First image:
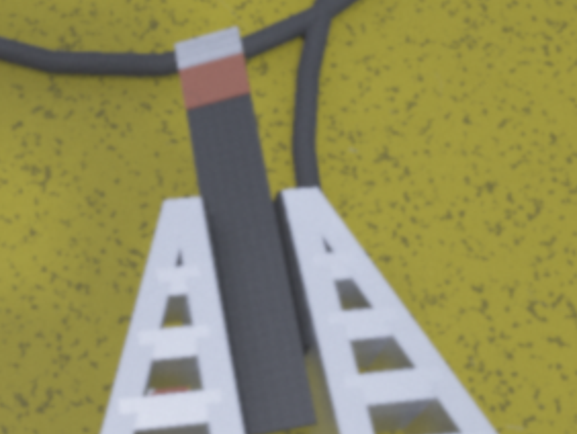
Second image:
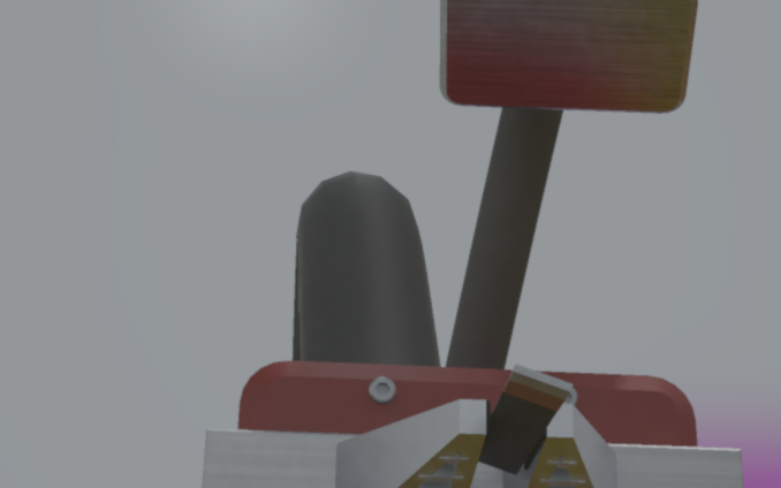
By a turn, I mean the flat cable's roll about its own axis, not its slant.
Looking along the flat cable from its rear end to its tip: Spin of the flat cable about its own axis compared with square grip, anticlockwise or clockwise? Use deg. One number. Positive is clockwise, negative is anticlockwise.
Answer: -18
